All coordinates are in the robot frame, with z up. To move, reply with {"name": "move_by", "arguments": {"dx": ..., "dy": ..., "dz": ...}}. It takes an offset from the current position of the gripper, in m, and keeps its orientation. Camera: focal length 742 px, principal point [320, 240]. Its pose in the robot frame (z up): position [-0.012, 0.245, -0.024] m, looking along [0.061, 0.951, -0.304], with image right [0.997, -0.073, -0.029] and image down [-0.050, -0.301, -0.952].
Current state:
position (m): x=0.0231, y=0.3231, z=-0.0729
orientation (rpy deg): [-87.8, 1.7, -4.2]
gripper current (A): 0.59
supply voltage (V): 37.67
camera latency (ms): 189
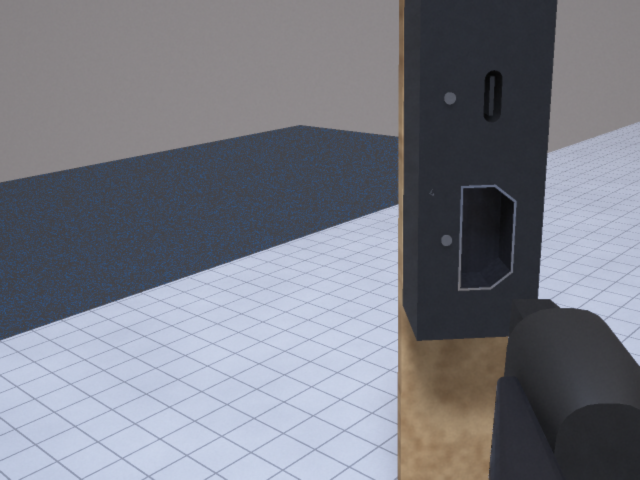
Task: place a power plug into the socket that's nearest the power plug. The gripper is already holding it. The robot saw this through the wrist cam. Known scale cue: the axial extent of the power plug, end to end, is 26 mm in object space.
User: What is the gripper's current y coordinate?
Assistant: 0.3231 m

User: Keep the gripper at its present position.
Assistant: {"name": "move_by", "arguments": {"dx": 0.0000, "dy": 0.0000, "dz": 0.0000}}

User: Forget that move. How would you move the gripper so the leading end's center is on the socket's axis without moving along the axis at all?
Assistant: {"name": "move_by", "arguments": {"dx": 0.0016, "dy": 0.0000, "dz": 0.0070}}
